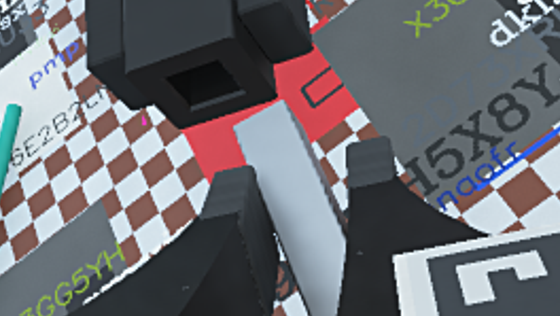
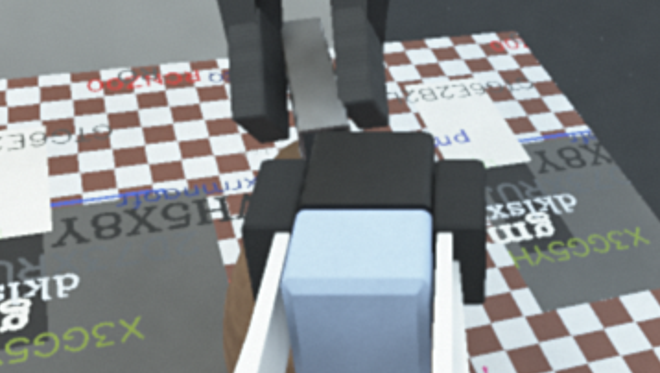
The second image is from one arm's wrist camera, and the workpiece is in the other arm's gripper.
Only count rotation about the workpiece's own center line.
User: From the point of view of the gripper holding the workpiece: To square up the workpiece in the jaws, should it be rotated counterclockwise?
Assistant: no
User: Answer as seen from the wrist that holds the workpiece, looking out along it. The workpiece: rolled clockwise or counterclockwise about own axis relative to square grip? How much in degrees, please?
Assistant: 9° counterclockwise
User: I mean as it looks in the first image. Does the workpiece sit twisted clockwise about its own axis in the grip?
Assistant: no
